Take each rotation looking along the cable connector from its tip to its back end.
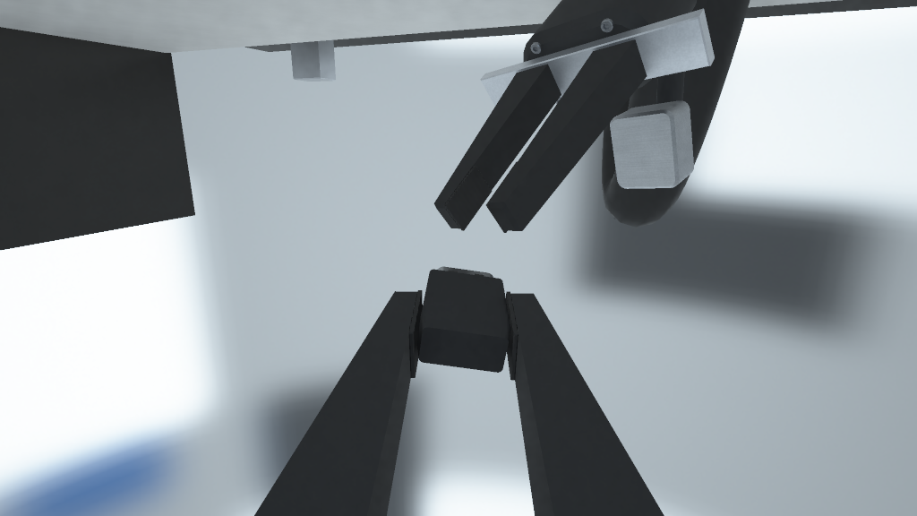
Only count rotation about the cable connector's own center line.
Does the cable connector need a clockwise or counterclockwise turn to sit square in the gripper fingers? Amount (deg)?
clockwise, 8 deg
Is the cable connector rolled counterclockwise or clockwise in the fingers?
counterclockwise
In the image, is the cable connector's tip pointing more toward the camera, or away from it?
away
